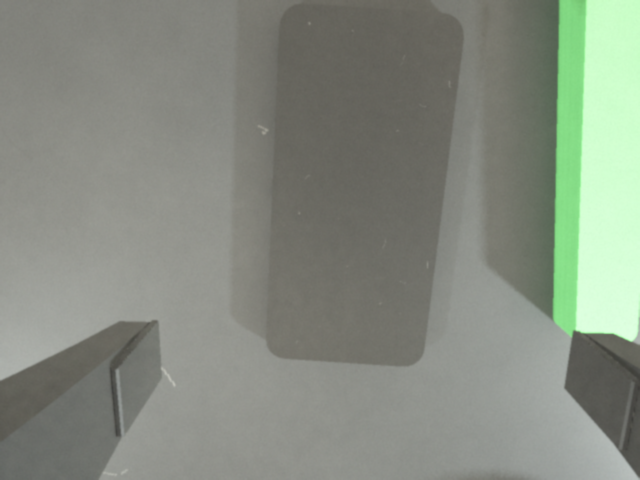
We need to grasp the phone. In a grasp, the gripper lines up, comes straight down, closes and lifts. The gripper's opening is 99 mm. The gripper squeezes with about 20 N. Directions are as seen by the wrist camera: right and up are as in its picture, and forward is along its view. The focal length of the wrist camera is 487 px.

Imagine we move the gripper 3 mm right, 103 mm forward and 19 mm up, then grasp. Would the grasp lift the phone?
Yes
